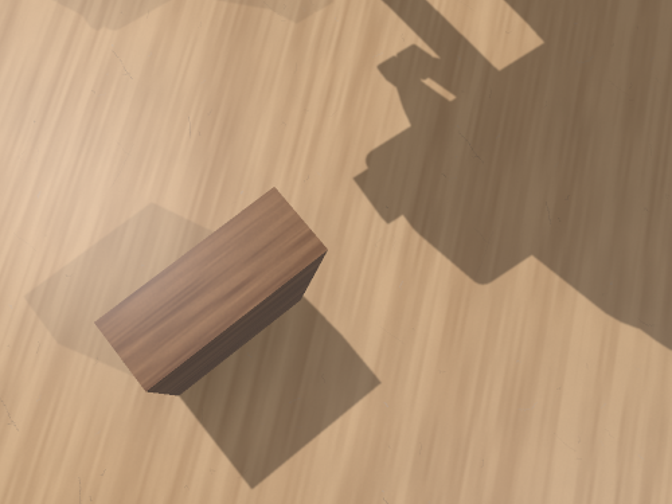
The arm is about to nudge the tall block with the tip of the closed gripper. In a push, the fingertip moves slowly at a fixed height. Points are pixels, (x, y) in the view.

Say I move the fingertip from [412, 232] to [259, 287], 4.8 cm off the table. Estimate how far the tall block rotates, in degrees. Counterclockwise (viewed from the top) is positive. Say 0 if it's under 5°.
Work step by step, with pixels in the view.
In the view, it goes mostly left.
The center of mass is at [218, 308]. Projected to the push's height, it's at [216, 303].
The push's line passes through the center of mass.
Pushing left, through the center of mass, slides it with almost no turn.
Answer: 0
